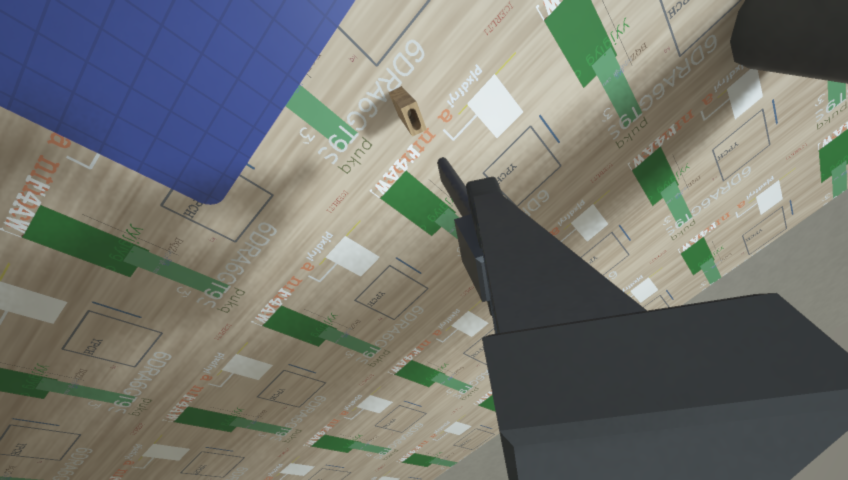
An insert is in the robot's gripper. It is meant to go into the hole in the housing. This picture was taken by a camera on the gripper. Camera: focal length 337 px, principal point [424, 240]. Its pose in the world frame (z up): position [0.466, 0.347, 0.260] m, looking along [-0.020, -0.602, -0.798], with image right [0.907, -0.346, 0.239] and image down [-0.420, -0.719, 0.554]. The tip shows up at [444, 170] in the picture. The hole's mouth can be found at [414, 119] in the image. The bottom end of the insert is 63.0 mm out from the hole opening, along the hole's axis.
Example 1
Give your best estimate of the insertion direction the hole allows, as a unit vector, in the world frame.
[0.00, 0.00, -1.00]

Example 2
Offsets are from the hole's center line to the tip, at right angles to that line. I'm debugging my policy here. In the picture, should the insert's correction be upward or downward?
Upward

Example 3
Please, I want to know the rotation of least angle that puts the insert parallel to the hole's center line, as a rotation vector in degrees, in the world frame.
[-1, 2, 0]

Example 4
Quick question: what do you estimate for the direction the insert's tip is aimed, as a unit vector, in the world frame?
[0.03, 0.02, -1.00]

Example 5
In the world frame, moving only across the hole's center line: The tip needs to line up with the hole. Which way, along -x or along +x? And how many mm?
2.9 mm +x

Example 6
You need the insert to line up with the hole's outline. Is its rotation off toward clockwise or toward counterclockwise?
It's off toward clockwise.

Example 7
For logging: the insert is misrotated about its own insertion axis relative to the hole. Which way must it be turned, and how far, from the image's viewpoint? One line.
counterclockwise 8.2 degrees
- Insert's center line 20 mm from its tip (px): [459, 194]
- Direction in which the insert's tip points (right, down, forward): [-0.22, -0.58, 0.79]
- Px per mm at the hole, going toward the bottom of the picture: 1.9
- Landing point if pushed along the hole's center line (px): [410, 125]
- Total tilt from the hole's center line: 1.8°
